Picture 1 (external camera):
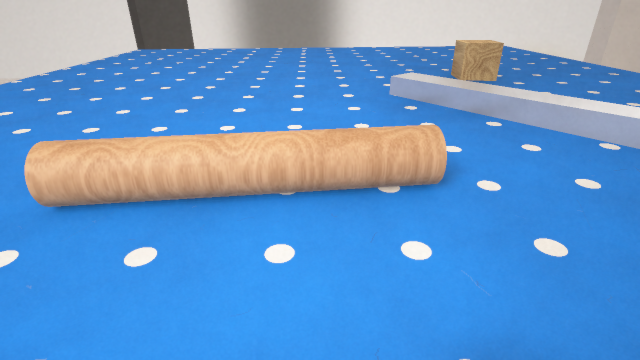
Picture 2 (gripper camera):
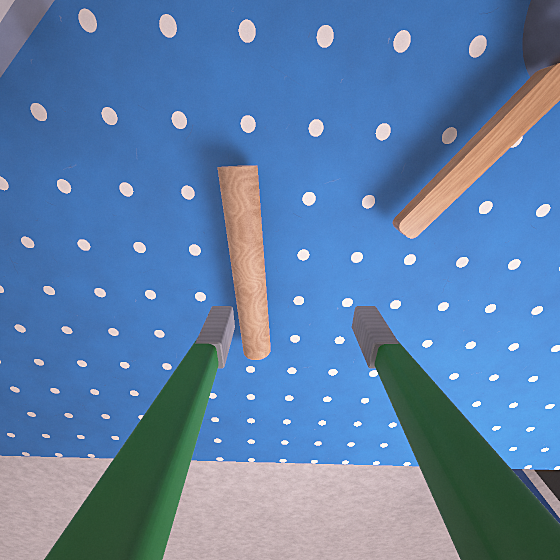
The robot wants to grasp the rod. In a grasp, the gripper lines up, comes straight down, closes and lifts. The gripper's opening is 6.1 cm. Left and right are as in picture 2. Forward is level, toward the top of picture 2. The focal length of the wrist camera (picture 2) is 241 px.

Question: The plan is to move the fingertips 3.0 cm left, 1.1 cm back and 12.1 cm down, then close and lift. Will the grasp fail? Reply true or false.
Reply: false

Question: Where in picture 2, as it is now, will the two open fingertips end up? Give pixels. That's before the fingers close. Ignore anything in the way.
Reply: [225, 253] and [288, 253]

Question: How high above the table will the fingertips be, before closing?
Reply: 2.1 cm

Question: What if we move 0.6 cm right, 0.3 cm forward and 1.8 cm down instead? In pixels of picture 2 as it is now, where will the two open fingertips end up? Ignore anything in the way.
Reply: [249, 294] and [356, 294]

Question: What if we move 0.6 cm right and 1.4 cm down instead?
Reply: [249, 302] and [357, 303]

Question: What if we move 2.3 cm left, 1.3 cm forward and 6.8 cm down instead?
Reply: [216, 247] and [298, 248]

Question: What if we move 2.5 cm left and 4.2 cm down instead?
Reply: [206, 280] and [298, 280]

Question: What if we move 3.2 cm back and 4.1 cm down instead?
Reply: [247, 320] and [331, 320]

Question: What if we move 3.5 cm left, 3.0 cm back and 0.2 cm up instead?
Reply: [176, 363] and [284, 363]

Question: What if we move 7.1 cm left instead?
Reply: [94, 317] and [213, 317]

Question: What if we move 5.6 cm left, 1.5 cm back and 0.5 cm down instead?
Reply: [138, 334] and [247, 334]
